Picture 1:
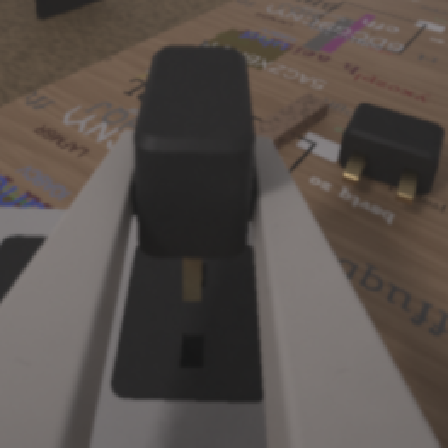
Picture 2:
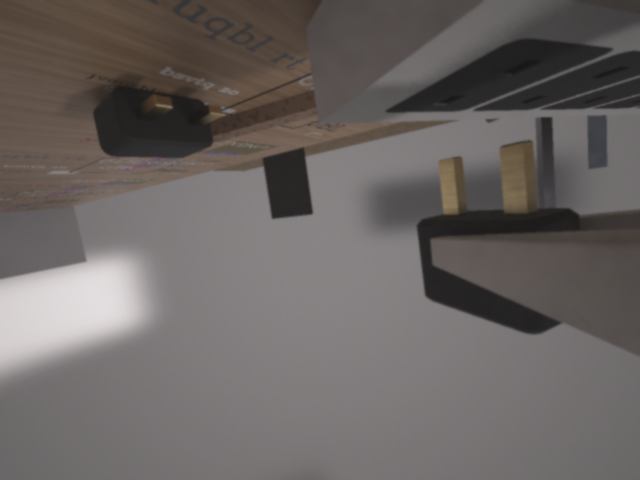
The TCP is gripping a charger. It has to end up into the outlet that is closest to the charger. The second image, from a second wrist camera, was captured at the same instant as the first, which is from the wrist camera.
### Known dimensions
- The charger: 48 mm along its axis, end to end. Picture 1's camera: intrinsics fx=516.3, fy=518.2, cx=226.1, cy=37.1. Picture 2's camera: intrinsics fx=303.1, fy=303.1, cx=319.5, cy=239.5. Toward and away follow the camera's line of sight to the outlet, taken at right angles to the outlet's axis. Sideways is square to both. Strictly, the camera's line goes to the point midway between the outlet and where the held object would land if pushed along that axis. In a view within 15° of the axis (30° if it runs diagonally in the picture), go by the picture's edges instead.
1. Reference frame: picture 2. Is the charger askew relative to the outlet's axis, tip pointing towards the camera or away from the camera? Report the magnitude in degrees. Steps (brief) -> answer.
If it were straight, the charger would be seen about 86° from end-on
It's seen about 87° from end-on
Its rear end leans 87 - 86 = 1° away from the camera, so its tip points towards the camera
So: 1° towards
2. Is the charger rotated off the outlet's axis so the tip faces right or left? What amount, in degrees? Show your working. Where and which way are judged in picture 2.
Tip at (479, 151)
30 mm back along its center line: (487, 250)
If it were straight, that would be at (485, 250)
The difference has a component of 2.1 px right
At about 3.7 px/mm, that's 2.1 / 3.7 = 0.6 mm
Its rear end leans asin(0.6 / 30) = 1° that way, so its tip points left
So: 1° left
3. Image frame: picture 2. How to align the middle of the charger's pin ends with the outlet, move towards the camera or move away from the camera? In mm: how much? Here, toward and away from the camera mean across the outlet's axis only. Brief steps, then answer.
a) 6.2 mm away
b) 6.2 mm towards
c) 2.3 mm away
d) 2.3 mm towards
Picture 2: tip at (479, 151), outlet at (480, 86)
Picture 1: tip at (194, 252), outlet at (194, 309)
Let g be the gap along the axis, d the offset away from picture 2's camera, and s the offset to the right in picture 2
s ≈ -1.5 mm
In picture 2 it looks 17.4 mm out along the axis: 0.97 g + 0.24 d = 17.4
In picture 1 it looks -0.9 mm across the axis (right is positive): -0.79 d - 0.61 s = -0.9
Solving: g = 17.4 mm, d = 2.3 mm
So: d
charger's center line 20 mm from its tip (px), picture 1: (195, 189)
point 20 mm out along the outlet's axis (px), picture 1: (198, 253)
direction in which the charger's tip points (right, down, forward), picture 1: [-0.04, 0.91, 0.42]
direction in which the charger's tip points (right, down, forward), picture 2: [-0.16, -0.98, -0.14]
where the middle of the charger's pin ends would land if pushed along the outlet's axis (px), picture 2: (474, 90)
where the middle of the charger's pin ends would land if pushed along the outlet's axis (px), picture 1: (191, 300)
